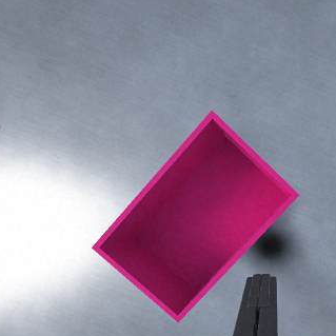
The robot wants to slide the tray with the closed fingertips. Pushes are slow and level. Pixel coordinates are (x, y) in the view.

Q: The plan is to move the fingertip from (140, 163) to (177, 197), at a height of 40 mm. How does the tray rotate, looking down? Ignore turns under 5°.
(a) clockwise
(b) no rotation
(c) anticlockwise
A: b
